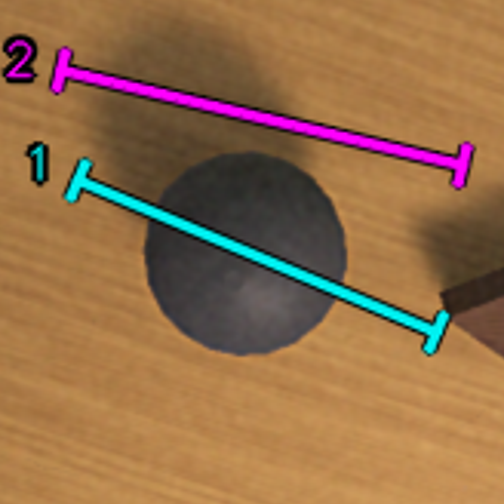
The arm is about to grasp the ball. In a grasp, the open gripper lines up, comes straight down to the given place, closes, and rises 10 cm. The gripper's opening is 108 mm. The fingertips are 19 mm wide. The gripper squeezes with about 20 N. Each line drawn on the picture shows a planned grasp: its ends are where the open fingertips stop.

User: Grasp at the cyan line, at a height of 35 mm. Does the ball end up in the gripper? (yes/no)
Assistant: yes
